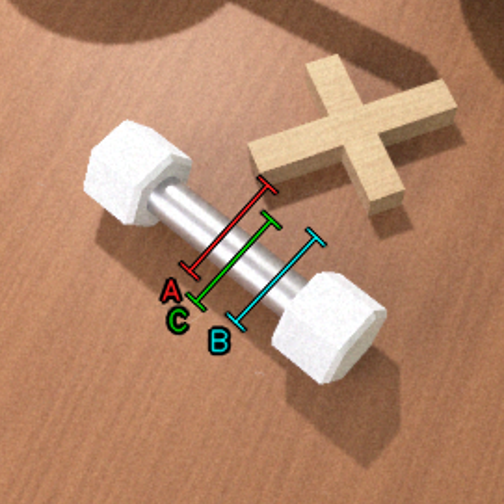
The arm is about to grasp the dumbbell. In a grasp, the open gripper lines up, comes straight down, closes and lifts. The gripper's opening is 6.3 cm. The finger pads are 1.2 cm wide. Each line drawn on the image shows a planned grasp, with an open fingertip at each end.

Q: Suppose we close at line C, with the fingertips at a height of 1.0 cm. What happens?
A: It's held firmly, and lifts cleanly.
